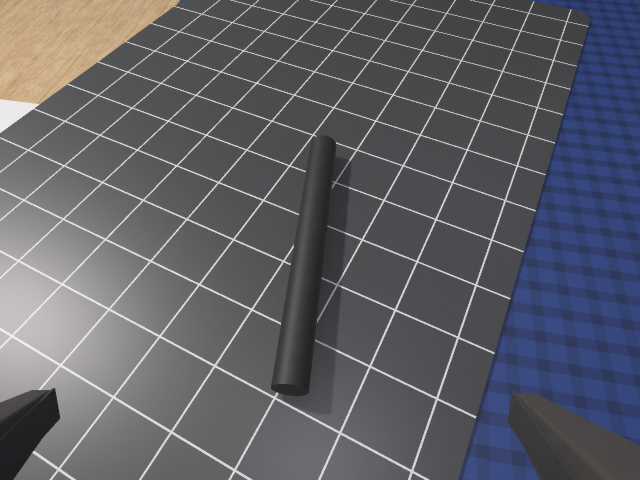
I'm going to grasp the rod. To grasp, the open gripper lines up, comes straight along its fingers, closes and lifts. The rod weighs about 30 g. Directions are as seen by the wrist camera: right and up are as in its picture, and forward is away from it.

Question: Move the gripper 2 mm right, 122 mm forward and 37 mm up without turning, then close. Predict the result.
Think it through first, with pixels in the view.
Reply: Open fingertips: (202, 245) and (412, 246)
Their height above the table: 12 mm
Way in: clear.
The fingers overlap it by 13 mm from their tips.
Width at the pads: 16 mm
Once gripped, the pads press on it about 10° from head-on.
Weight: about 30 g
Center of mass: (309, 244)
The pads can hold that.
Answer: It's held firmly, and lifts cleanly.

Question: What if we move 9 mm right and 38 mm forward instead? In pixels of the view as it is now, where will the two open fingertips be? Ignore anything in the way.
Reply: (154, 360) and (486, 362)

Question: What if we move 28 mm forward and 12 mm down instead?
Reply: (112, 406) and (469, 409)

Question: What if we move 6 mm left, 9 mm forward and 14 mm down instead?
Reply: (56, 441) and (472, 444)

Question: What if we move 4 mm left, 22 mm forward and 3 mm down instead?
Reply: (87, 386) and (461, 389)

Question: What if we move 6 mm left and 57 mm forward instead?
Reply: (133, 346) and (427, 348)

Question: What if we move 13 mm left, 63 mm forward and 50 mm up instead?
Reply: (123, 214) and (406, 215)
